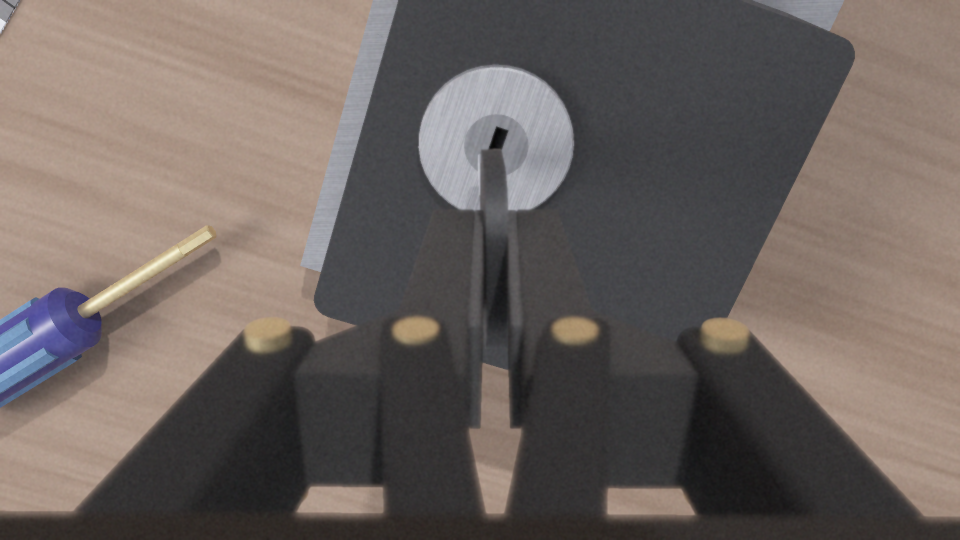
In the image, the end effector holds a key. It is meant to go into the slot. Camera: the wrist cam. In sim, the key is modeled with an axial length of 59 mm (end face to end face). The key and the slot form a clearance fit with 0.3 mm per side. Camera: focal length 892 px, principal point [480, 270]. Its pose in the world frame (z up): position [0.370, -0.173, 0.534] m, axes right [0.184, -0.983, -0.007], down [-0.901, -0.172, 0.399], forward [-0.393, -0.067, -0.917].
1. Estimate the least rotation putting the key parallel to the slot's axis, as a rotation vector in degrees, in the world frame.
[-2, -2, 0]

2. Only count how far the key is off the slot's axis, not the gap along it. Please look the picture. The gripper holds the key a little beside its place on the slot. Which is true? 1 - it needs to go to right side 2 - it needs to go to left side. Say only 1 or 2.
1

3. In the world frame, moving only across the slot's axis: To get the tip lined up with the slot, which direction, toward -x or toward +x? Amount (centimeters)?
+x, 0.33 cm

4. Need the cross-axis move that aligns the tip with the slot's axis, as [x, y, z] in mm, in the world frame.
[3.3, -2.1, 0.0]

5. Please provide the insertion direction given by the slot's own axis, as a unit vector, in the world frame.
[0.00, 0.00, -1.00]

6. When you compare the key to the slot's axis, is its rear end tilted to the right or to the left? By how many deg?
right, 2°

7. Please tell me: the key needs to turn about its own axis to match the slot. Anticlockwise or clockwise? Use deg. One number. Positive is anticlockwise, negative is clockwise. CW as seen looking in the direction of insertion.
-19

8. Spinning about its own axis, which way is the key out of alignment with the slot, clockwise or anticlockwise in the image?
It's out anticlockwise.

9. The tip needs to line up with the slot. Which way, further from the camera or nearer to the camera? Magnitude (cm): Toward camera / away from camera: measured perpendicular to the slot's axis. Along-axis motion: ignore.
nearer, 0.28 cm

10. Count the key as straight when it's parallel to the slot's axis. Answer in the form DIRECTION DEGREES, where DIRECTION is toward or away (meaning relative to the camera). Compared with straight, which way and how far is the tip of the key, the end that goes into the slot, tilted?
away 2
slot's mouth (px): [496, 145]
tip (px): [483, 167]
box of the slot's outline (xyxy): [483, 126, 508, 165]
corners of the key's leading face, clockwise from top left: [477, 162], [488, 162], [488, 173], [478, 173]
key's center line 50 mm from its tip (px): [494, 258]
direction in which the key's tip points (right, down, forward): [-0.03, -0.37, 0.93]
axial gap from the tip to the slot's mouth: 0.59 cm
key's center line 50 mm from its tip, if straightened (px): [481, 267]
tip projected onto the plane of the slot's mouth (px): [483, 159]
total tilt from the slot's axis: 3°
